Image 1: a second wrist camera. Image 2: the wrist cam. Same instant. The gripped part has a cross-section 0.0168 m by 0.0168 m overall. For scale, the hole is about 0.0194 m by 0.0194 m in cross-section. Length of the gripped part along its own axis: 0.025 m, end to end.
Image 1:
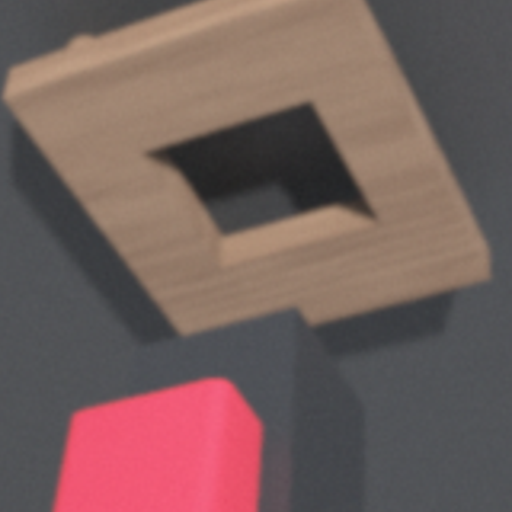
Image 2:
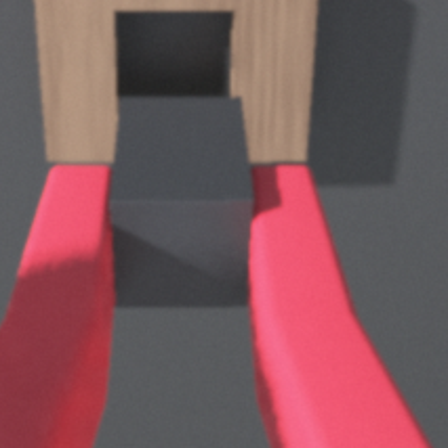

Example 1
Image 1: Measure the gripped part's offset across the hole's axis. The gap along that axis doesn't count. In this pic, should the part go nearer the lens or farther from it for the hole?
Nearer
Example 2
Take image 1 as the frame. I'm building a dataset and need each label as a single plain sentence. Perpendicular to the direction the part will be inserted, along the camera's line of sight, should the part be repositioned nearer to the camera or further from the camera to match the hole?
It should be repositioned nearer to the camera.
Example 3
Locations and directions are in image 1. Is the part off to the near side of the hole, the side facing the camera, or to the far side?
far
